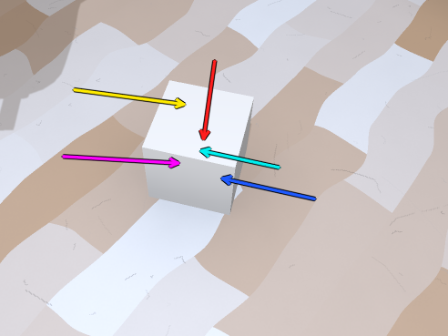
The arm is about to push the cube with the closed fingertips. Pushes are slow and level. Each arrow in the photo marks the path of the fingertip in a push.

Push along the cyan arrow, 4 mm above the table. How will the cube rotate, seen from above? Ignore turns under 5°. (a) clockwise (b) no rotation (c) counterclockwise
c

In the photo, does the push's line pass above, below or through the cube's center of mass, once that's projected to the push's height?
Above it

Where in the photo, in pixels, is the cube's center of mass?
(199, 148)

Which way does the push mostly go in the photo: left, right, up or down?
left
